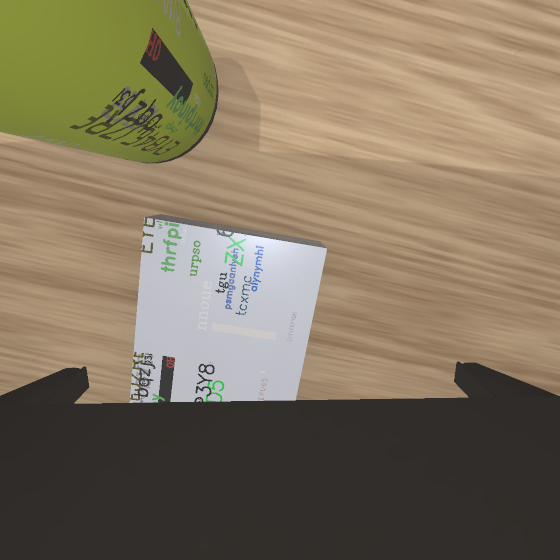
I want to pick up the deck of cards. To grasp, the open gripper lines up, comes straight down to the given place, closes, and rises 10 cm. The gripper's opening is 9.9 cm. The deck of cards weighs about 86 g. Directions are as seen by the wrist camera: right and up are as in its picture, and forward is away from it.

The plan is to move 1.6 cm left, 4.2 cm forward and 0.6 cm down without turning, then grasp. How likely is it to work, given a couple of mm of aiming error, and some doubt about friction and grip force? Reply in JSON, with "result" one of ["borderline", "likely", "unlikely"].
{"result": "borderline"}

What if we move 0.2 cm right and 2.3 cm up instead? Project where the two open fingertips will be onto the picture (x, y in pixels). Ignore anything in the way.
(96, 292) and (462, 288)

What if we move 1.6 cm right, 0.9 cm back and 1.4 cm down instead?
(133, 444) and (539, 437)
